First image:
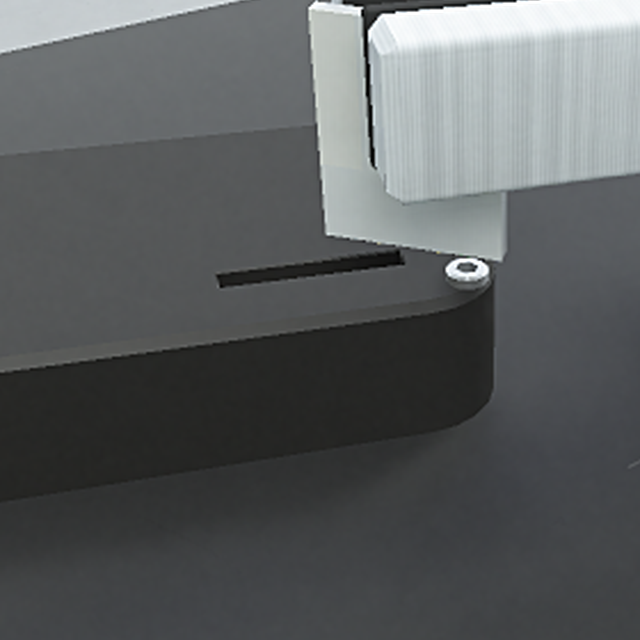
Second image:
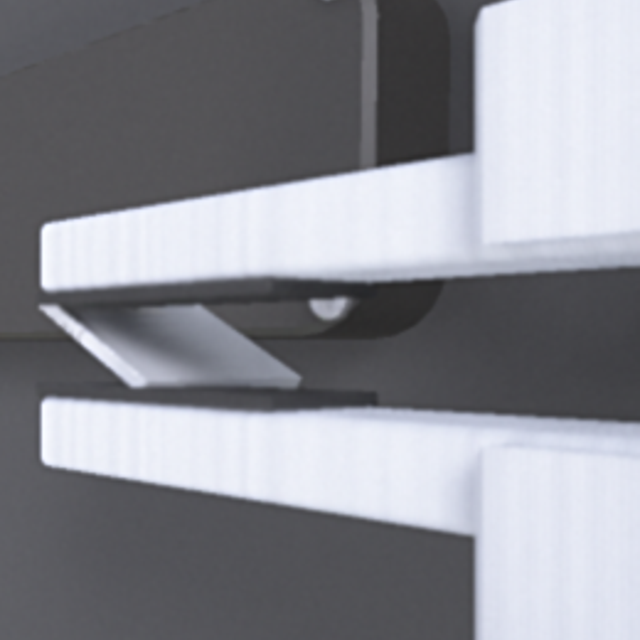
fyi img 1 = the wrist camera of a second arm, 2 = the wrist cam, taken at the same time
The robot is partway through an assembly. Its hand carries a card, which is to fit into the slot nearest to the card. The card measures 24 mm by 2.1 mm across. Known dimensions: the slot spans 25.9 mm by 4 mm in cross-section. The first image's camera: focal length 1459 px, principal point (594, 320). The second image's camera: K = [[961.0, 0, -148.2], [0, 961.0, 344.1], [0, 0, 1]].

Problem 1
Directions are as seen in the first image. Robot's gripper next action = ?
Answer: Roll the card 31° counterclockwise, as seen from its tail end. Shift the card 14.0 mm left and 12.6 mm farther from the camera. Then guide it straight in.

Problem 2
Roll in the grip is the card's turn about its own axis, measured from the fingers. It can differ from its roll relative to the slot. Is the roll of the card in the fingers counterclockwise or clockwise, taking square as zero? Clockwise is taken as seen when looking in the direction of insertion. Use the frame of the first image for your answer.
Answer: Clockwise

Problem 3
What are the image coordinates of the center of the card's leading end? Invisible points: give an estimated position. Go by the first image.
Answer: (415, 245)

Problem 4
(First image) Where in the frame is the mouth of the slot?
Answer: (311, 268)

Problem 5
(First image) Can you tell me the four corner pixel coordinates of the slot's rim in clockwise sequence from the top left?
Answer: (216, 272), (399, 249), (405, 263), (219, 287)

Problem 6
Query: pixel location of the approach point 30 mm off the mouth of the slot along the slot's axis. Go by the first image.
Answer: (298, 69)

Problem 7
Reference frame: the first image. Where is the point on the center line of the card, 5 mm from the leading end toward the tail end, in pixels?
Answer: (414, 212)

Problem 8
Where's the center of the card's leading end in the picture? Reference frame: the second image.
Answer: (240, 341)

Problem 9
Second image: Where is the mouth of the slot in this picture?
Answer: (223, 258)

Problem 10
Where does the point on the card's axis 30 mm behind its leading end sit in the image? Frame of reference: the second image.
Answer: (98, 341)

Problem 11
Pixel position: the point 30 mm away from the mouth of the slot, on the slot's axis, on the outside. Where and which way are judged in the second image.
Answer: (97, 244)

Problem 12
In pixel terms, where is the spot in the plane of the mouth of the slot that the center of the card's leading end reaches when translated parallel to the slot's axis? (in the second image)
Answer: (282, 343)

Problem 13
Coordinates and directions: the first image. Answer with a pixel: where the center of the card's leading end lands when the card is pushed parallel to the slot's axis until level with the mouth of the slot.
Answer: (416, 311)
